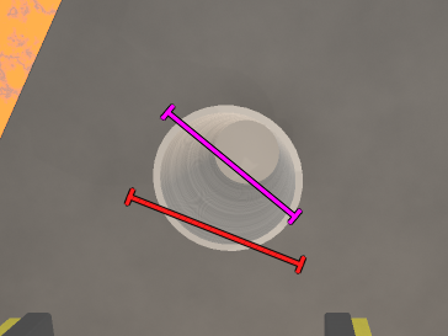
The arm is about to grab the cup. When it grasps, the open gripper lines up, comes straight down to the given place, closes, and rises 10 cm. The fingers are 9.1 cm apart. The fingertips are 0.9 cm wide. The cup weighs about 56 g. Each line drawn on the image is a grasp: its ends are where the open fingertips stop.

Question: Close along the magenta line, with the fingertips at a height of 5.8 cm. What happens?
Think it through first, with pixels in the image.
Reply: Open fingertips: (167, 112) and (294, 216)
Way in: clear.
The fingers overlap it by 2.3 cm from their tips.
Width at the pads: 7.4 cm
Once gripped, the pads press on it head-on.
Weight: about 56 g
Center of mass: (239, 162), 0.2 cm horizontally from the middle of where it's gripped
The pads can hold that.
Answer: It's held firmly, and lifts cleanly.
